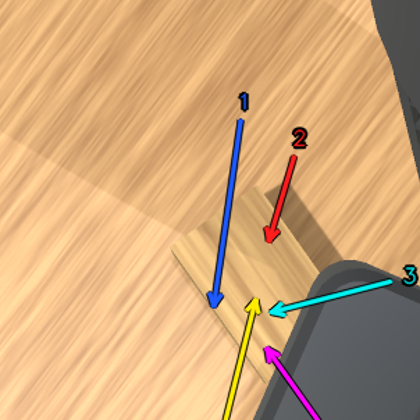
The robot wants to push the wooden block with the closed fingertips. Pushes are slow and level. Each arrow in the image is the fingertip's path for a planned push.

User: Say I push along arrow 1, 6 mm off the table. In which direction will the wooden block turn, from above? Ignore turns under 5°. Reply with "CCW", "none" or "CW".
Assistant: CCW
